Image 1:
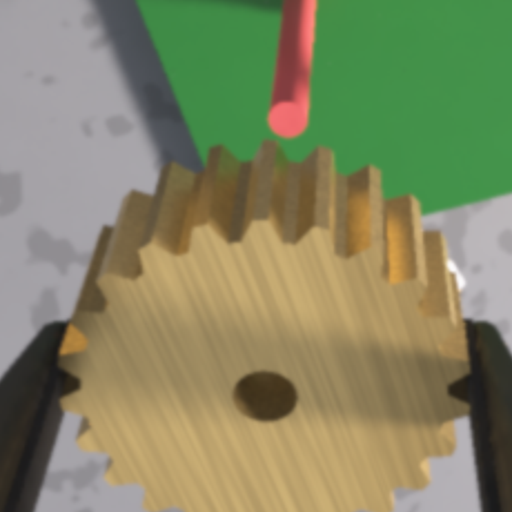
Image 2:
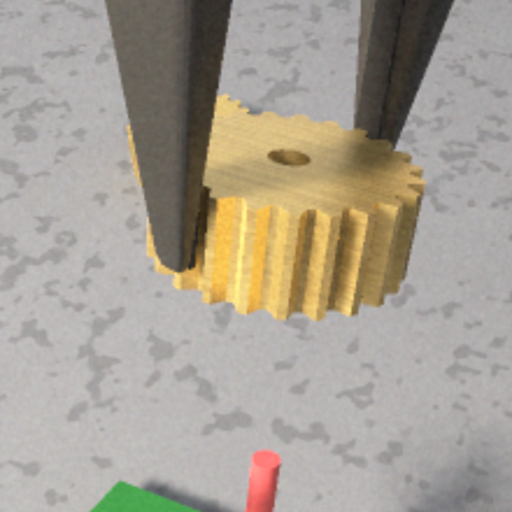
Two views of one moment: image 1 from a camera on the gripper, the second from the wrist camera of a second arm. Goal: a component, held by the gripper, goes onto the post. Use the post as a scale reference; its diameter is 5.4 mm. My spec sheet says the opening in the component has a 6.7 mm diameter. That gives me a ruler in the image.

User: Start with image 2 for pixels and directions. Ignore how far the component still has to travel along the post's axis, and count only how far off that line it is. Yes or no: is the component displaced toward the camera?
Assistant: No
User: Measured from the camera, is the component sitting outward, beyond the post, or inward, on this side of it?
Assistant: Outward
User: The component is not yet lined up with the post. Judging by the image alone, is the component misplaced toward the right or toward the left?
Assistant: Toward the left
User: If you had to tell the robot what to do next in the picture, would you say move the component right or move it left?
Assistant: I'd say move it right.
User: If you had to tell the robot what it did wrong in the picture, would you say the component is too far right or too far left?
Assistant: I'd say it's too far left.
